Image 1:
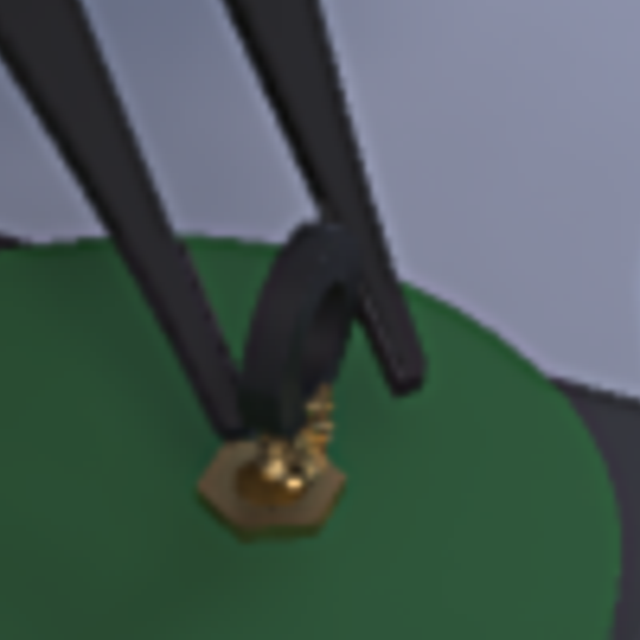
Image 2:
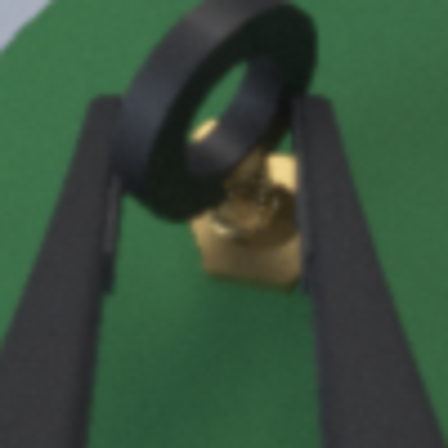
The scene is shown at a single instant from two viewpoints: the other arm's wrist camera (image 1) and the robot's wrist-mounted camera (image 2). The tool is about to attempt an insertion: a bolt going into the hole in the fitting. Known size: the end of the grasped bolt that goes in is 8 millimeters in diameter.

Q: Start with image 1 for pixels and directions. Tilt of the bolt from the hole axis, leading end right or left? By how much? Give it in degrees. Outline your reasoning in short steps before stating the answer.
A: Leading end at [291, 462]
30 mm back along its center line: [309, 247]
If it were straight, that would be at [293, 250]
The difference has a component of 15.7 px right
At about 9.39 px/mm, that's 15.7 / 9.39 = 1.7 mm
Its rear end leans asin(1.7 / 30) = 3° that way, so its leading end points left
Final answer: left, 3°
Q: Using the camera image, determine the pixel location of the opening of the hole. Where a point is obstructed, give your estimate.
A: [270, 481]
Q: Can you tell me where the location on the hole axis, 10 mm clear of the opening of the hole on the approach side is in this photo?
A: [270, 414]
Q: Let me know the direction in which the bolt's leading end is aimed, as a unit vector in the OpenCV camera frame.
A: [-0.01, 0.82, 0.57]
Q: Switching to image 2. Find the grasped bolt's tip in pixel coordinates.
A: [239, 204]
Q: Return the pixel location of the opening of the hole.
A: [263, 214]
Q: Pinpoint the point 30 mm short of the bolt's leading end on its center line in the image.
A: [202, 32]
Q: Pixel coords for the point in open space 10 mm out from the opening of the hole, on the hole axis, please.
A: [259, 164]
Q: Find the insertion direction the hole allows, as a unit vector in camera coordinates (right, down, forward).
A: [0.06, 0.64, 0.76]
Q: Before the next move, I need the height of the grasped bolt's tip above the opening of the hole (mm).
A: 2.2 mm
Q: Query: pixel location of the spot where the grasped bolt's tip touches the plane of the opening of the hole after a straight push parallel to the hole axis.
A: [240, 214]
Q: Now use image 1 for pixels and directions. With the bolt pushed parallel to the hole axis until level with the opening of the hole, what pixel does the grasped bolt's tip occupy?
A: [291, 477]
